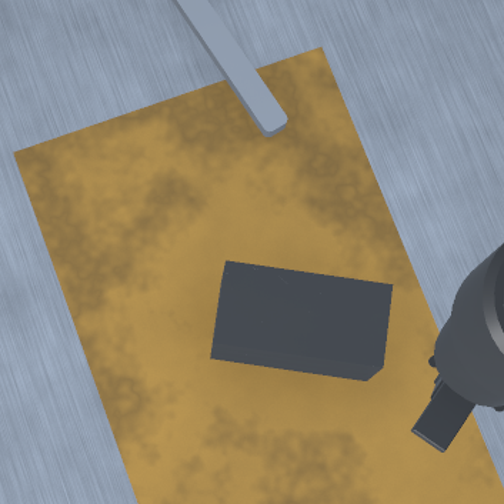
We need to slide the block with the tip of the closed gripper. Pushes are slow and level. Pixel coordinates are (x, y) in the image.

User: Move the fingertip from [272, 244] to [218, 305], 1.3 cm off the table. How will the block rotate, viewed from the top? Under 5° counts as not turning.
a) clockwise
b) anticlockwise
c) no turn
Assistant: b
